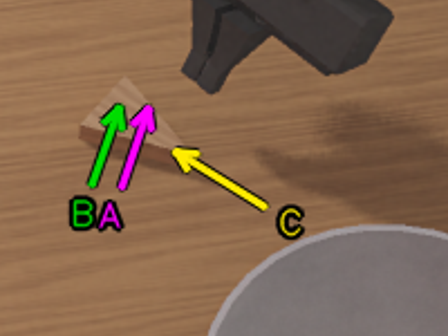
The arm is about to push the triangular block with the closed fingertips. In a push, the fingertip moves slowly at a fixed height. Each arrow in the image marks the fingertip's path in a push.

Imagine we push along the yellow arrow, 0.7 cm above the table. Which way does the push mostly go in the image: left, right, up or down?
left

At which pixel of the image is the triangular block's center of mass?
(131, 125)

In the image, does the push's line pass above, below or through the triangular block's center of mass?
Through it

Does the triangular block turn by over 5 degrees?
No.
